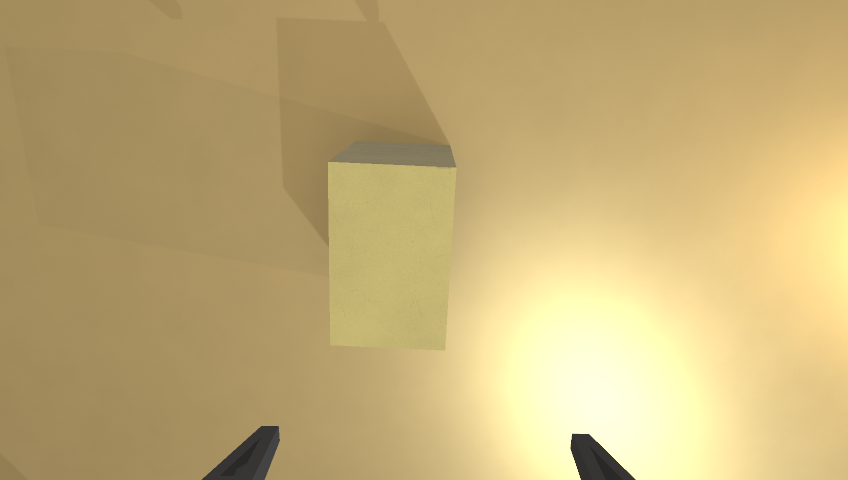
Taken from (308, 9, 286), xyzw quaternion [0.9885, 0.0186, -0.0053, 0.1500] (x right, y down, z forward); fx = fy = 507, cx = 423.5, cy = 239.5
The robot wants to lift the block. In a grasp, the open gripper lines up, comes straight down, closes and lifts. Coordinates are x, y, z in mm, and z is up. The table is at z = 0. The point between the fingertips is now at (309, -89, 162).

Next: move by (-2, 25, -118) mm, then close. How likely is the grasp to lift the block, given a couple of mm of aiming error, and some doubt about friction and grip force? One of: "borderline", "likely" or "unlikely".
borderline

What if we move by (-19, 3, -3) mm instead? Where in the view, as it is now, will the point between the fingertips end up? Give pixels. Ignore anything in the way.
(360, 419)

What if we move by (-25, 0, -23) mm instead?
(349, 388)
